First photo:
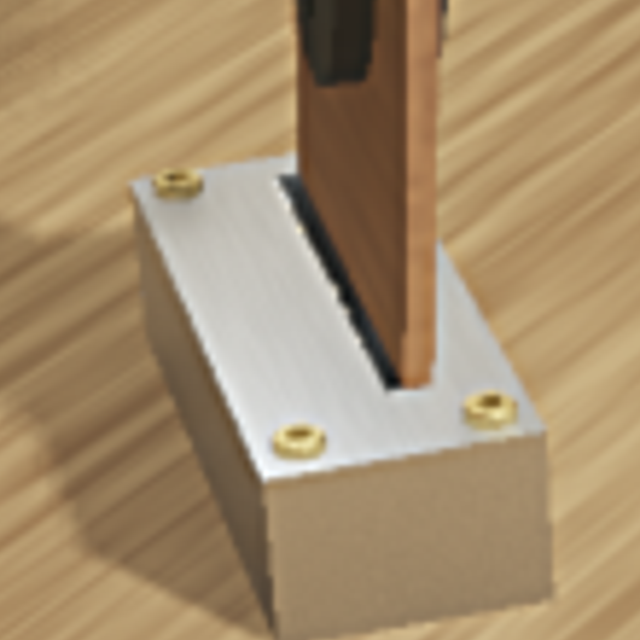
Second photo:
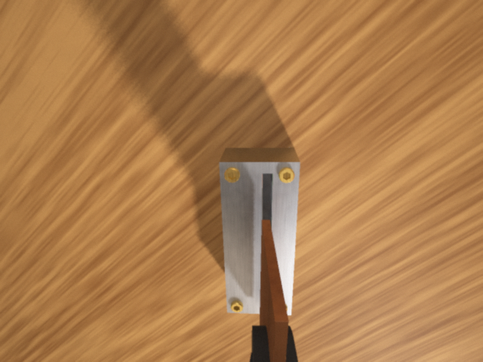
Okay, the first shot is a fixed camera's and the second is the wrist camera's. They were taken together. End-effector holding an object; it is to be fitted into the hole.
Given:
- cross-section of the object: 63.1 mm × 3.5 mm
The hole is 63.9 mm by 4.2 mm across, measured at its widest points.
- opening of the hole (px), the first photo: (344, 275)
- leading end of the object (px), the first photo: (362, 272)
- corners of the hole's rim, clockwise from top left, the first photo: (274, 174), (306, 169), (420, 385), (386, 391)
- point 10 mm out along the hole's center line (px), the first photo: (339, 203)
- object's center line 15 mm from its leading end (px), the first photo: (362, 160)
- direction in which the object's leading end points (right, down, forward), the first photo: [0.01, 0.86, 0.52]
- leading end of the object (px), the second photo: (264, 279)
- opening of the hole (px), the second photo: (266, 237)
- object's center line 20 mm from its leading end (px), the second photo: (267, 314)
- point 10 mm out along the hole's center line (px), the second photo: (266, 250)
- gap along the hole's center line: 8.6 mm
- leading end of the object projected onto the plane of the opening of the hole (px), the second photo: (263, 266)
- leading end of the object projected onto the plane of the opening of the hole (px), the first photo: (366, 335)
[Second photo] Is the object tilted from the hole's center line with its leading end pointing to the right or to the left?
left
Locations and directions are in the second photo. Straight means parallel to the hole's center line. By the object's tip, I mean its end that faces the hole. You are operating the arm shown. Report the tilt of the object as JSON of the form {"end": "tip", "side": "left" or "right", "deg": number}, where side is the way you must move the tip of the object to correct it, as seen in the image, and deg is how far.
{"end": "tip", "side": "right", "deg": 3.8}
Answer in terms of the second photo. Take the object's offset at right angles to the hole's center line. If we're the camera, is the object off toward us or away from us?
away from us
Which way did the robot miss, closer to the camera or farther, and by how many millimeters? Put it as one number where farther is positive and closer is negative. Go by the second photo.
+16.9 mm
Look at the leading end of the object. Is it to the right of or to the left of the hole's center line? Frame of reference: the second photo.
left
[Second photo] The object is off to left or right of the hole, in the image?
Left
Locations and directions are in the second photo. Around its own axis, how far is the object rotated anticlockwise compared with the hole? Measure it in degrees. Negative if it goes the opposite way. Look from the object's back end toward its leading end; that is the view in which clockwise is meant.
-0.7
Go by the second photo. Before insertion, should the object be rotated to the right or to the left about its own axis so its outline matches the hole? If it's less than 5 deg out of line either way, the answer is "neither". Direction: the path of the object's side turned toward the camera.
neither
